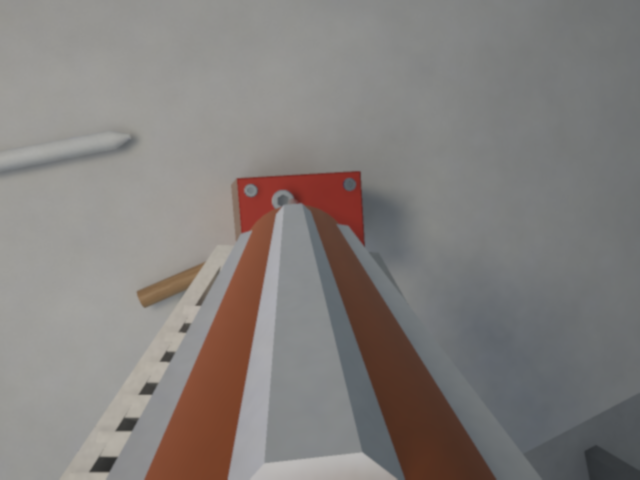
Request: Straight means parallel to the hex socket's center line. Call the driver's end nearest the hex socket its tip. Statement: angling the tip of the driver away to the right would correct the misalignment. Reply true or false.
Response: false
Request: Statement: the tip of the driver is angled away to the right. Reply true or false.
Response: true
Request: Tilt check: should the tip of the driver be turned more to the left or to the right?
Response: left
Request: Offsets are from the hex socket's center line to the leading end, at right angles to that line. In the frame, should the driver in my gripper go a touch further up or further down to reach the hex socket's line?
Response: up
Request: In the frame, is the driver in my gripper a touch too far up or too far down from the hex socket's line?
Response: down
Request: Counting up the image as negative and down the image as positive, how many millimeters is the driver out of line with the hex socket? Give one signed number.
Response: +1.2 mm
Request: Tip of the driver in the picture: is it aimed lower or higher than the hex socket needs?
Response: higher
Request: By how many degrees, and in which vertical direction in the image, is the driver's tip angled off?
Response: 9° up
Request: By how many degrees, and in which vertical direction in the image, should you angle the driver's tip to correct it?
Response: 9° down
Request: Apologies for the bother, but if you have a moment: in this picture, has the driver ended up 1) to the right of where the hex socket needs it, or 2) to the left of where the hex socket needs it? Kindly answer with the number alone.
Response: 1
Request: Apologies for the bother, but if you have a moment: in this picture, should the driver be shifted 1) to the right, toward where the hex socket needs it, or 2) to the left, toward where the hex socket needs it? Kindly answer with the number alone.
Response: 2
